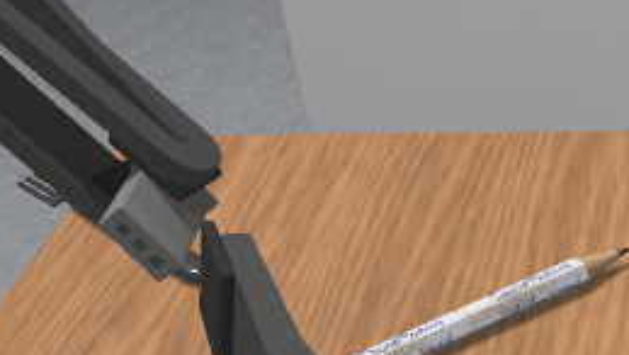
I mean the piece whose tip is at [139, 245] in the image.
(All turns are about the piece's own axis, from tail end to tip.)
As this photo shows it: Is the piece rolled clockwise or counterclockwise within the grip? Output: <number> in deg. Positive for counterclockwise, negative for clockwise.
-15.8
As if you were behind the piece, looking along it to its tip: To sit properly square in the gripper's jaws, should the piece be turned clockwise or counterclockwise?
clockwise
